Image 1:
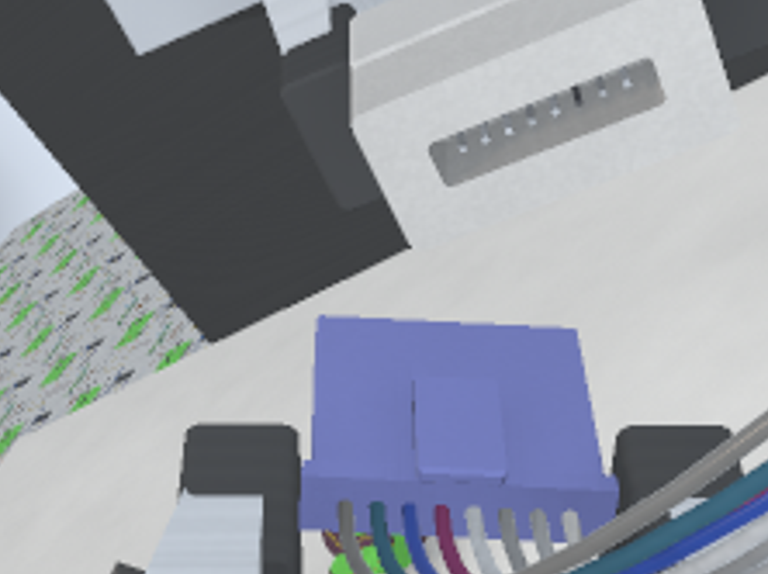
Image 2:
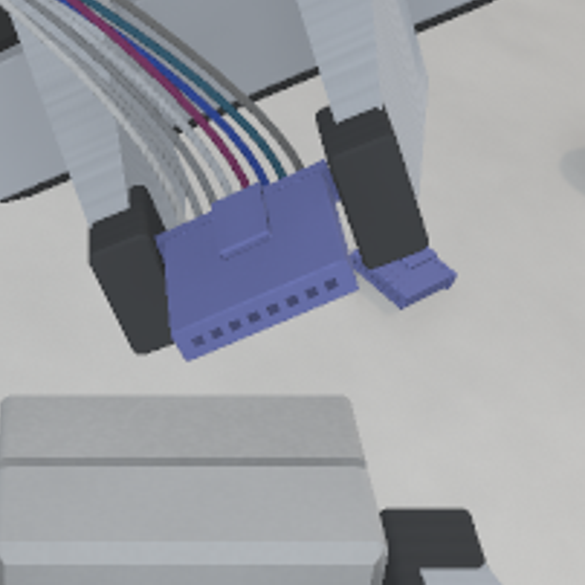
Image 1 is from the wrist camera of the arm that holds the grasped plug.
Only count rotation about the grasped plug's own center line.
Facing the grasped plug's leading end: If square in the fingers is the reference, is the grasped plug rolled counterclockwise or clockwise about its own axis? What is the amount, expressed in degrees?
3 degrees counterclockwise
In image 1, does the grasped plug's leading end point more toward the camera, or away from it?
away
